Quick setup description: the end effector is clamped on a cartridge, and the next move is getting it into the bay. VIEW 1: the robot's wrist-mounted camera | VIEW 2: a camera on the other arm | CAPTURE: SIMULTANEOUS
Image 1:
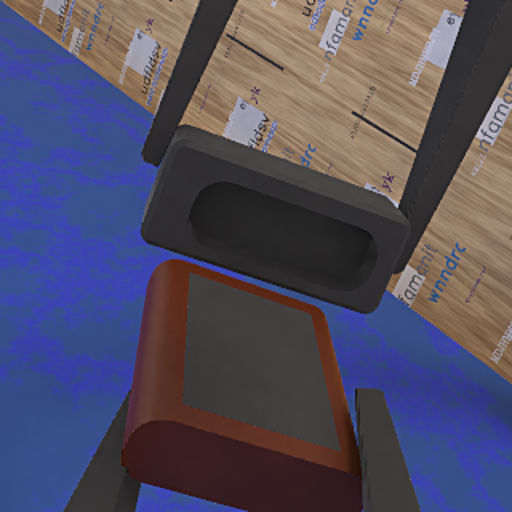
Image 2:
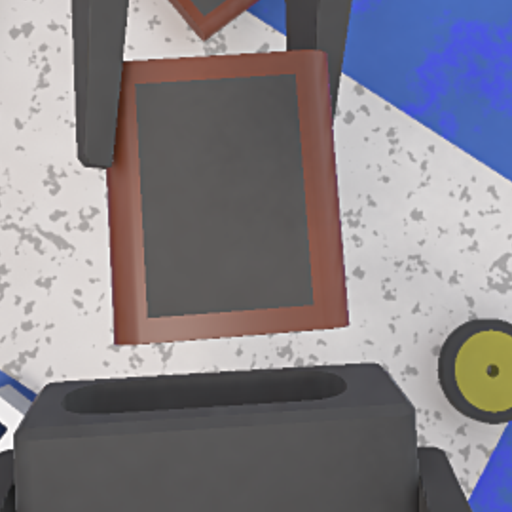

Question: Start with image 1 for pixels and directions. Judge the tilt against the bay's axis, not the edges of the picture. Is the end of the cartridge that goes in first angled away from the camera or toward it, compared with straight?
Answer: toward
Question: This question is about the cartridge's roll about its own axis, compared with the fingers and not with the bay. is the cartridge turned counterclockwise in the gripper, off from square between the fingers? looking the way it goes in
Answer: no
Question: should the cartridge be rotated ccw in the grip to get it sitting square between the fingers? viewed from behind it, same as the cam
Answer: yes
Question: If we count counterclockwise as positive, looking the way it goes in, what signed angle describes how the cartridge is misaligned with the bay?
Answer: -1.9°
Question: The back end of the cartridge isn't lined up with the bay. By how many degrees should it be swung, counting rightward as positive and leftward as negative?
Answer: +3.5°
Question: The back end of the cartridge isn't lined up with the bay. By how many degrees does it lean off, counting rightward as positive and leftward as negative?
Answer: -3.5°
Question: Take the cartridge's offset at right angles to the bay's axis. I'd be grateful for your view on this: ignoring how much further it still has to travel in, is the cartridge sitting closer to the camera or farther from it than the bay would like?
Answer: farther
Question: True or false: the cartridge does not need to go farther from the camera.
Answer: True
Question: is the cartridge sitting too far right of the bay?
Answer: no
